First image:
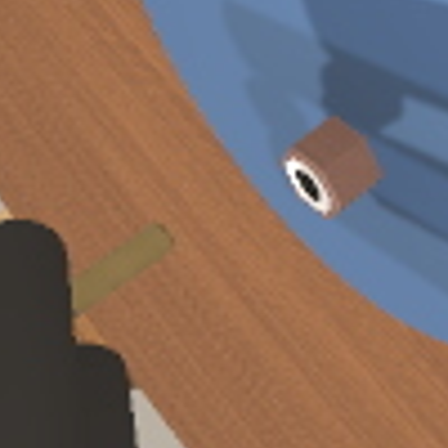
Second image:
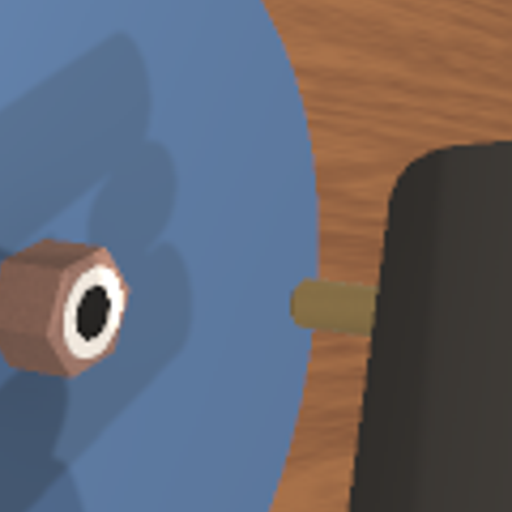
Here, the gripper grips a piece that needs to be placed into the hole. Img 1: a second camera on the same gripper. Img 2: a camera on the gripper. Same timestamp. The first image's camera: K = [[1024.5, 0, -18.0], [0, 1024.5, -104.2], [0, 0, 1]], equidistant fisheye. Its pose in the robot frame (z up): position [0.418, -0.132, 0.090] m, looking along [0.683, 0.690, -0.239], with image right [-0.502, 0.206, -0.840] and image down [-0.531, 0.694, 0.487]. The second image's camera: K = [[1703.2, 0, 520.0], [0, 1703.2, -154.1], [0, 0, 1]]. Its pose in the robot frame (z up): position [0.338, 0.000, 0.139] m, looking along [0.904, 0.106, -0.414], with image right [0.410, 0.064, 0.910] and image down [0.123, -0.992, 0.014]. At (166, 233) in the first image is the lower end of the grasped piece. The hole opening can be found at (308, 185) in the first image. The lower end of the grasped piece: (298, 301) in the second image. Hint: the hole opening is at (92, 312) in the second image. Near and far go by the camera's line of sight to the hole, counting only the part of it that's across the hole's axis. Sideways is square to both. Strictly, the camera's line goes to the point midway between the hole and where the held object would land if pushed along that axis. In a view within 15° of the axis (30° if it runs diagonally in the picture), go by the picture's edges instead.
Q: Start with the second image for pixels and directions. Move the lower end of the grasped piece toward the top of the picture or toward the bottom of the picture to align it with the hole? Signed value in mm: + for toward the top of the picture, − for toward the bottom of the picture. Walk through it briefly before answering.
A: Tip at (298, 301), hole at (92, 312)
Gap along the axis ≈ 15.8 mm
Pushed straight in, it lands at (143, 279)
Its miss has a component of 40.5 px toward the top of the picture
Scale that way ≈ 12.22 px/mm
Offset = 40.5 / 12.22 = 3.3 mm
So: -3.3
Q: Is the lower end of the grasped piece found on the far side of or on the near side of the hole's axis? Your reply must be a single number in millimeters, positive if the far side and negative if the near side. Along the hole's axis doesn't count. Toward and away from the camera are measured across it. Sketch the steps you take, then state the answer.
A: The second image: tip at (298, 301), hole at (92, 312)
The first image: tip at (166, 233), hole at (308, 185)
Let g be the gap along the axis, d the offset away from the second image's camera, and s the offset downward in the second image
s ≈ -3.3 mm
In the second image it looks 16.3 mm out along the axis: 0.8 g + 0.6 d + 0.01 s = 16.3
In the first image it looks -5.5 mm across the axis (down is positive): -0.99 d - 0.15 s = -5.5
Solving: g = 15.9 mm, d = 6.1 mm
So: +6.1
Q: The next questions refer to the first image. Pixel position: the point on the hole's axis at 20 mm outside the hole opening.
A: (170, 287)
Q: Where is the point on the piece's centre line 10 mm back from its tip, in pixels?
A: (96, 283)
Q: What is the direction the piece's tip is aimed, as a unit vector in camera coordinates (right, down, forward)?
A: [0.83, -0.50, 0.23]
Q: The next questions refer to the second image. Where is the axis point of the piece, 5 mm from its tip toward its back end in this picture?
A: (350, 308)
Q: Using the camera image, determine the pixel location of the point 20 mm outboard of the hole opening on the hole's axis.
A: (297, 344)
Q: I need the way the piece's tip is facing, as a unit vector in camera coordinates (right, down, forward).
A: [-0.91, 0.00, 0.42]
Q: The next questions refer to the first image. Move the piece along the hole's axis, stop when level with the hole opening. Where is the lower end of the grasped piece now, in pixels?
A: (272, 157)
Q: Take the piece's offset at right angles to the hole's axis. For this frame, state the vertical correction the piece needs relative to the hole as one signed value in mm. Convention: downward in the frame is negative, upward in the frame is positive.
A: -5.4 mm
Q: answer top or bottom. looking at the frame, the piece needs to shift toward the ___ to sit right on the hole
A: bottom
